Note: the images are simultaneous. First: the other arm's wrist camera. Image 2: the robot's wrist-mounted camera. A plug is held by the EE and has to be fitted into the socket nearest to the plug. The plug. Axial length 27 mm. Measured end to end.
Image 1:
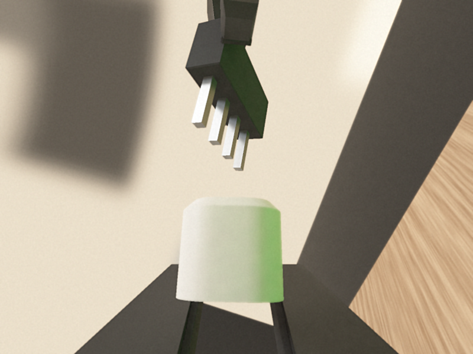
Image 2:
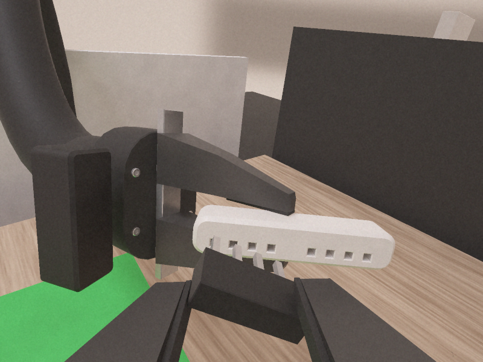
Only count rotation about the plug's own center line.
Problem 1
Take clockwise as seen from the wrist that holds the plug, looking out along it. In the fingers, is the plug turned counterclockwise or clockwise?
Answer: Clockwise
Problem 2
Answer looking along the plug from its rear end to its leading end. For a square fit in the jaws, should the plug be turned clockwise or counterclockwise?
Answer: Counterclockwise
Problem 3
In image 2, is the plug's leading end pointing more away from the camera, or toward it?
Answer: Away
